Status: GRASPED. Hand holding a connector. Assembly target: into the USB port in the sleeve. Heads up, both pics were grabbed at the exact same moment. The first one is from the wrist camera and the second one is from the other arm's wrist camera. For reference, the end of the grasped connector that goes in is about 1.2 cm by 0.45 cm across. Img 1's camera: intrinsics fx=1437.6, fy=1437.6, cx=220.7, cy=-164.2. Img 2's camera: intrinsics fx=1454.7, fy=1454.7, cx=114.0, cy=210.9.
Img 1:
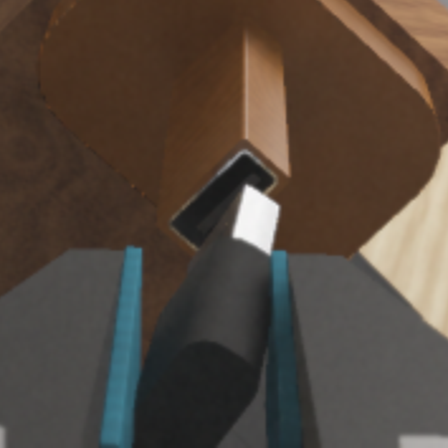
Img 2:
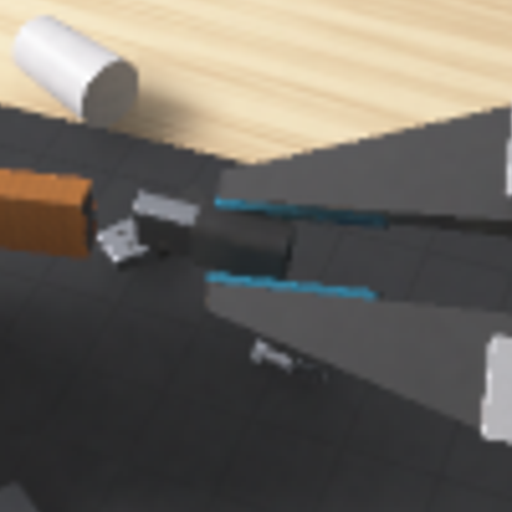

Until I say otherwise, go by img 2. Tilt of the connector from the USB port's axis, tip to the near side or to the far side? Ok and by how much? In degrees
Near side, 2°
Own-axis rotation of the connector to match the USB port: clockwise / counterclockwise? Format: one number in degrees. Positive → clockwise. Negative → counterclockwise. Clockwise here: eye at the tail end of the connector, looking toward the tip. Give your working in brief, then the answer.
Across its tip, its midline runs from x=133, y=227 to x=140, y=208
Matched to the USB port, that would run from x=133, y=225 to x=140, y=210
So it's rolled about 12° counterclockwise
=> 12
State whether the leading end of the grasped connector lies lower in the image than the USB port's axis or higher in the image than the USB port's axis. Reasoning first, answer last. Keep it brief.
Tip at x=136, y=218, USB port at x=89, y=219
Gap along the axis ≈ 9.7 mm
Pushed straight in, it lands at x=88, y=212
Its miss has a component of 7.2 px toward the top of the picture
Scale that way ≈ 5.14 px/mm
Offset = 7.2 / 5.14 = 1.4 mm
=> Higher
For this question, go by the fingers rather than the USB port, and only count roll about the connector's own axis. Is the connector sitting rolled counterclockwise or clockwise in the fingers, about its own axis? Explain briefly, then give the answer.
Across its tip, its midline runs from x=133, y=227 to x=140, y=208
Square in the fingers, that would run from x=134, y=229 to x=139, y=206
So it's rolled about 30° clockwise
=> Clockwise
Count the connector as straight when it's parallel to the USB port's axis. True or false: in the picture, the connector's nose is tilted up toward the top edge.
True
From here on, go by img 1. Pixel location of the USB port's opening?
x=222, y=201
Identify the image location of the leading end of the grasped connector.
x=233, y=234
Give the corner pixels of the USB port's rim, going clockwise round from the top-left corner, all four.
x=168, y=223, x=244, y=150, x=277, y=179, x=201, y=251
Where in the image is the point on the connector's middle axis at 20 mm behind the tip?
x=206, y=344
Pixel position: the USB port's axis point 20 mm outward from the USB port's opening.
x=219, y=294
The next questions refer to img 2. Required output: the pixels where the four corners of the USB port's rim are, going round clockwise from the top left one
x=89, y=186, x=95, y=233, x=88, y=252, x=82, y=205
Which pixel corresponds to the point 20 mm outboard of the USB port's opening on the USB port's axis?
x=189, y=231
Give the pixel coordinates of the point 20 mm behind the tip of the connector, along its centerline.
x=237, y=242
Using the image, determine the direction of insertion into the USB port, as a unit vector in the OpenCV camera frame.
[-0.96, -0.11, 0.24]
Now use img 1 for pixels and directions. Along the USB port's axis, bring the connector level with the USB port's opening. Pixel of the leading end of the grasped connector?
x=234, y=193
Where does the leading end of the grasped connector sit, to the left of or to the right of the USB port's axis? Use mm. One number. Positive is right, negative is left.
1.3
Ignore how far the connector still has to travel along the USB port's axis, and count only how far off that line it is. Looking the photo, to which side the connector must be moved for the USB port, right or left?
Left
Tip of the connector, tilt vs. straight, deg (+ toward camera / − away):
2°
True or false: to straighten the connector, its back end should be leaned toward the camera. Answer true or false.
true
